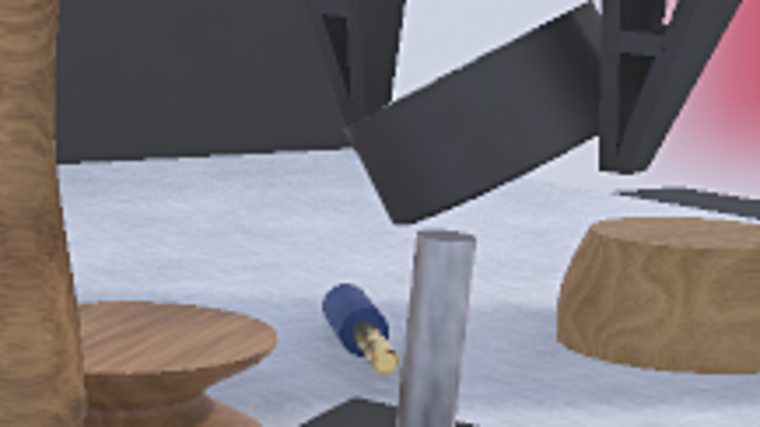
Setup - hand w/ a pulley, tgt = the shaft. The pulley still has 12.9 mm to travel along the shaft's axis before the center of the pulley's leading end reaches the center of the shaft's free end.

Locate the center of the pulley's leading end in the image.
(516, 166)

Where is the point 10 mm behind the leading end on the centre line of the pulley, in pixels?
(487, 109)

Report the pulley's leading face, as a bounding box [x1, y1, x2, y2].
[395, 103, 642, 229]

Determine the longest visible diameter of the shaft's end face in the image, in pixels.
61 px

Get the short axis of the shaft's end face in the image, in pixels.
11 px

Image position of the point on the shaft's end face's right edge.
(476, 238)

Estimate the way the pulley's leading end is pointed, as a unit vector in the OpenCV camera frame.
[0.46, 0.88, 0.08]

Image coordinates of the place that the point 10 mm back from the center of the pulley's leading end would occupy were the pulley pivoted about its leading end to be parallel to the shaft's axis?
(524, 102)

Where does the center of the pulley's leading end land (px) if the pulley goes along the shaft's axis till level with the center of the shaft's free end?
(506, 246)

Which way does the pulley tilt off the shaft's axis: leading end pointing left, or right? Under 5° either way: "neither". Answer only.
Right

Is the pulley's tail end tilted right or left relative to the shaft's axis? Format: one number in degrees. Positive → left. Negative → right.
32.8

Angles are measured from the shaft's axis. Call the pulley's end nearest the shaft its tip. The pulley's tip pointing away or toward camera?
toward

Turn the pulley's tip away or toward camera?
away

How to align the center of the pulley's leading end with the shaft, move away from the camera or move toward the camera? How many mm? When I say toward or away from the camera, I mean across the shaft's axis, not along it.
Can't tell exactly from this view: somewhere between 7 mm toward and 6 mm away. A closer look or another angle would help.
